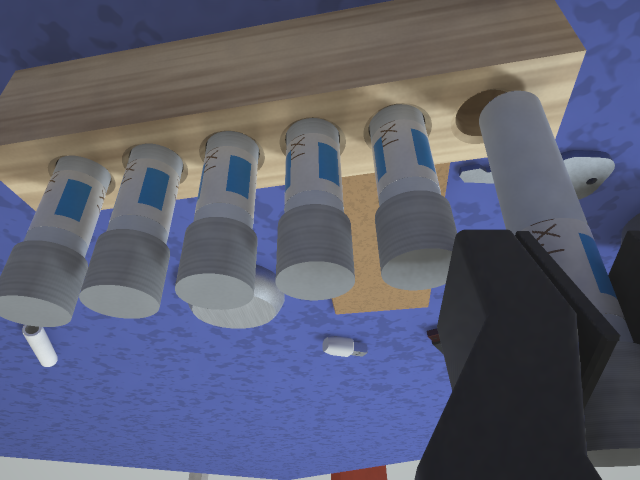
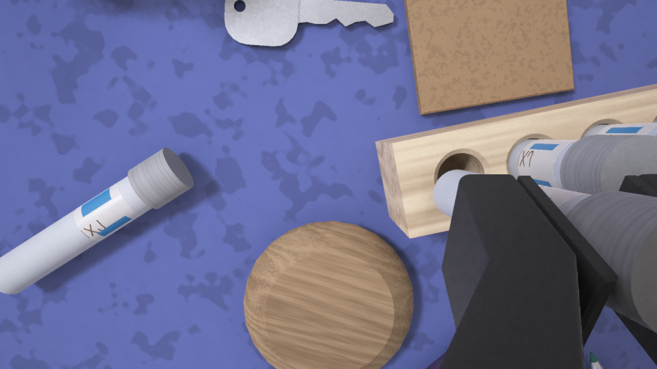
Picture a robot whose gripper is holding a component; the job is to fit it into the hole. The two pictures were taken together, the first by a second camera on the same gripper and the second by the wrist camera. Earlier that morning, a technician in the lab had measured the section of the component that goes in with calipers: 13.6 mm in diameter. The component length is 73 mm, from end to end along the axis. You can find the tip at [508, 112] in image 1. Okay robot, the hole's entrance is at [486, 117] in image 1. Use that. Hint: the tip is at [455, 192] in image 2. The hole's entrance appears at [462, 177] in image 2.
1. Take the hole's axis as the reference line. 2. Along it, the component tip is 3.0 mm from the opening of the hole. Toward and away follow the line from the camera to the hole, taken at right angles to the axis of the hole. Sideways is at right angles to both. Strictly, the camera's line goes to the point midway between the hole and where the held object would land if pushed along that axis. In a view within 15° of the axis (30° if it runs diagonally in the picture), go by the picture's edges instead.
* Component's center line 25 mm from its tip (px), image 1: [534, 195]
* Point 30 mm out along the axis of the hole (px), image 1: [520, 215]
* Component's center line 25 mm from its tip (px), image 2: [497, 207]
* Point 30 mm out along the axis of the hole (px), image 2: [510, 191]
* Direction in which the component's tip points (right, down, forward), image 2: [-0.09, -0.11, 0.99]
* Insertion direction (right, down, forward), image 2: [-0.04, -0.12, 0.99]
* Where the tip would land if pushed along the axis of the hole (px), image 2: [451, 191]
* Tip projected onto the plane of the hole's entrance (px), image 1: [505, 104]
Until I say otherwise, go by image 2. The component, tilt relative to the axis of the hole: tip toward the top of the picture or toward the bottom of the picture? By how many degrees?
Down, 1.3°
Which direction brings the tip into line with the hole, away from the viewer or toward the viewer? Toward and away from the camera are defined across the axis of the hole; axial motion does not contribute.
Away
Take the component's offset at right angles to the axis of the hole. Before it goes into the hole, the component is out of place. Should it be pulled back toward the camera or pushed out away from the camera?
Pushed out
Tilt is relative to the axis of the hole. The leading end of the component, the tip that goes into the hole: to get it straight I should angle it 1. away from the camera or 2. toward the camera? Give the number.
1
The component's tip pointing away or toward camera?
toward
